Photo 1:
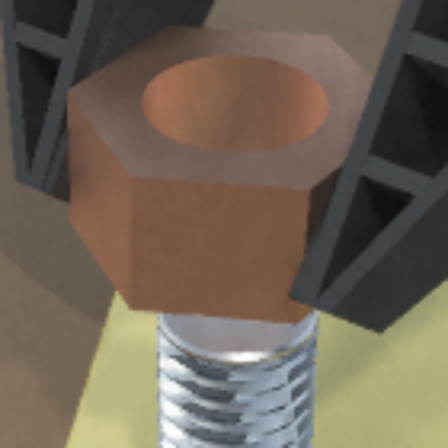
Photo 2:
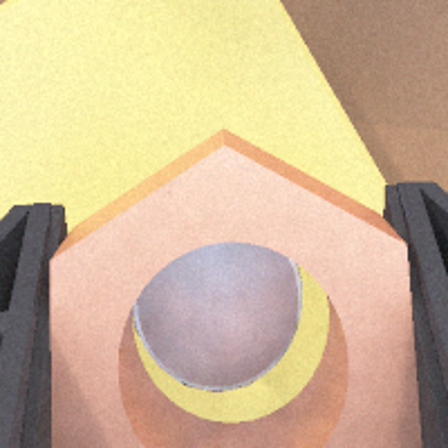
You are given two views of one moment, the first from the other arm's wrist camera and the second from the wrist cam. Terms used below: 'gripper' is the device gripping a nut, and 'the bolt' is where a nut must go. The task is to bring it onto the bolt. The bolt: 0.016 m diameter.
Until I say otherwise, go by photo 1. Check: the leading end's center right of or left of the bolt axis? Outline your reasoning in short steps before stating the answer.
Leading end at x=228, y=237, bolt at x=237, y=309
Gap along the axis ≈ 7.9 mm
Pushed straight on, it lands at x=227, y=309
Its miss has a component of 10.1 px left
Scale that way ≈ 10.46 px/mm
Offset = 10.1 / 10.46 = 1.0 mm
Answer: left
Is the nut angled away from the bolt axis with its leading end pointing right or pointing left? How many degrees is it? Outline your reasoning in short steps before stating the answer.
Leading end at x=228, y=237
10 mm back along its center line: x=233, y=139
If it were straight, that would be at x=229, y=138
The difference has a component of 3.5 px right
At about 11.33 px/mm, that's 3.5 / 11.33 = 0.3 mm
Its tail end leans asin(0.3 / 10) = 2° that way, so its leading end points left
Answer: left, 2°
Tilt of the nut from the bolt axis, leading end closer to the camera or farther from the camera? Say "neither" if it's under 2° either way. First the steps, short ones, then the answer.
Leading end at x=228, y=237
10 mm back along its center line: x=233, y=139
If it were straight, that would be at x=229, y=138
The difference has a component of 1.3 px closer to the camera
At about 5.79 px/mm, that's 1.3 / 5.79 = 0.2 mm
Its tail end leans asin(0.2 / 10) = 1° that way, so its leading end points farther from the camera
Answer: neither
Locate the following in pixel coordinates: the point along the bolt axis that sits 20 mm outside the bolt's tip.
x=241, y=116
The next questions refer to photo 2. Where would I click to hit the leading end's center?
x=230, y=313
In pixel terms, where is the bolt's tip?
x=217, y=298
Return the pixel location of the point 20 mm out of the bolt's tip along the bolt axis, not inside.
x=229, y=367
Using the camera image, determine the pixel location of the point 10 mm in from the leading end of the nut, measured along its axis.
x=232, y=349
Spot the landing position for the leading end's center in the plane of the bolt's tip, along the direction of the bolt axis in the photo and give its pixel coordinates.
x=226, y=290
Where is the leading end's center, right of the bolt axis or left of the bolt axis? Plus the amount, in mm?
right, 0.8 mm
